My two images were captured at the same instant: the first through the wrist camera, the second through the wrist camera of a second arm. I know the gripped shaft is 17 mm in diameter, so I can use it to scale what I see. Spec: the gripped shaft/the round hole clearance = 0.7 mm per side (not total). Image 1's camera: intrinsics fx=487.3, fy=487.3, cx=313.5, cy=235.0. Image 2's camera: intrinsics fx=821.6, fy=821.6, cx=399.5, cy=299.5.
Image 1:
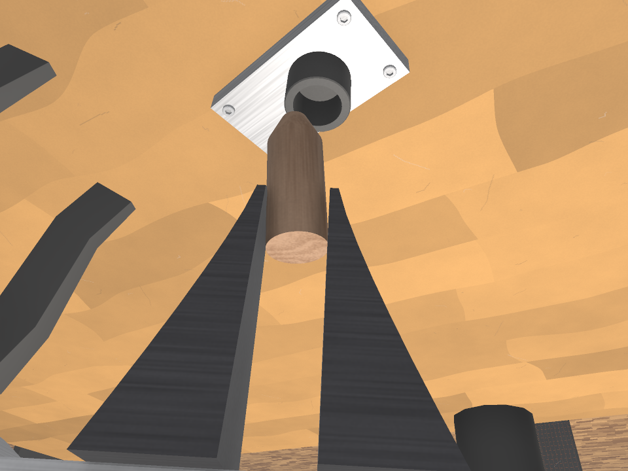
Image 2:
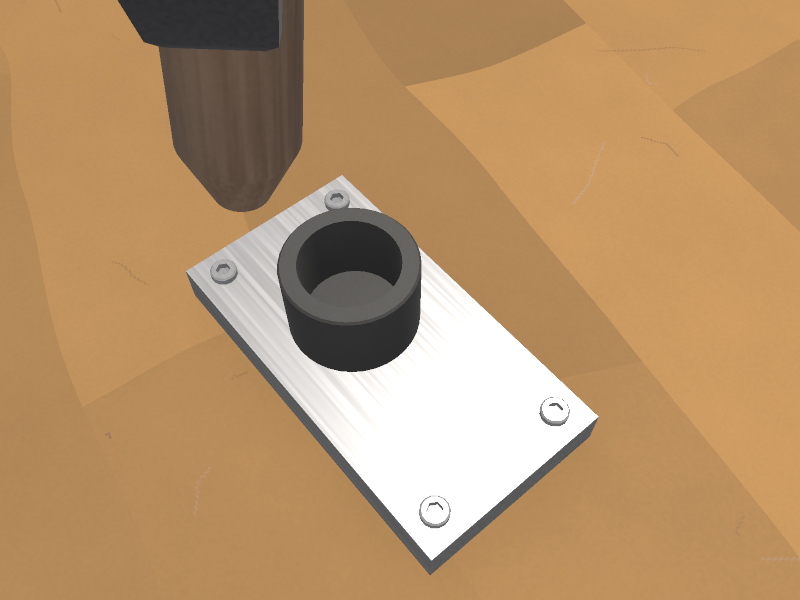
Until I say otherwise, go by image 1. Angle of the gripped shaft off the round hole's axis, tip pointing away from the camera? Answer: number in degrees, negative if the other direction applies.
-6
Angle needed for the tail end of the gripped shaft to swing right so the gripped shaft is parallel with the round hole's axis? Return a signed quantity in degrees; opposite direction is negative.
-6
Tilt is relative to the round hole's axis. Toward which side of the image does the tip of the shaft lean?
Left
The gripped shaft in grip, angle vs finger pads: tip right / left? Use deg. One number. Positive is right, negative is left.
-5
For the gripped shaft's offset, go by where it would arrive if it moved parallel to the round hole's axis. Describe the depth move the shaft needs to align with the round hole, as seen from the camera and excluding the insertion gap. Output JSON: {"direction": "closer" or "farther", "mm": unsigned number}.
{"direction": "farther", "mm": 12.8}
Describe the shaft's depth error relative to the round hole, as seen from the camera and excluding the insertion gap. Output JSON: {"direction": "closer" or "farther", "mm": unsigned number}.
{"direction": "closer", "mm": 12.8}
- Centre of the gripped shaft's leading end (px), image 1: [294, 120]
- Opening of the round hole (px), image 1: [317, 106]
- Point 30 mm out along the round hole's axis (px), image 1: [313, 162]
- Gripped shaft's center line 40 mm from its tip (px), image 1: [296, 225]
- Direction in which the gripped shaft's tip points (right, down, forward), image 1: [-0.04, -0.85, 0.53]
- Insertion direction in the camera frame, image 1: [0.05, -0.78, 0.62]
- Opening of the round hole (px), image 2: [349, 262]
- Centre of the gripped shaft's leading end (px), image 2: [242, 191]
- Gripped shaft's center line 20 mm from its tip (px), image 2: [234, 74]
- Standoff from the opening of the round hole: 25.5 mm
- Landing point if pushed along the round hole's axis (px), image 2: [267, 290]
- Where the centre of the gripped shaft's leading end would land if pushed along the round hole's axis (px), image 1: [300, 74]
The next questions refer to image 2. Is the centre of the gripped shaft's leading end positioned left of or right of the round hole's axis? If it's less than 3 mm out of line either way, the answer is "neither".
Left
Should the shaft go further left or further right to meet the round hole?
right
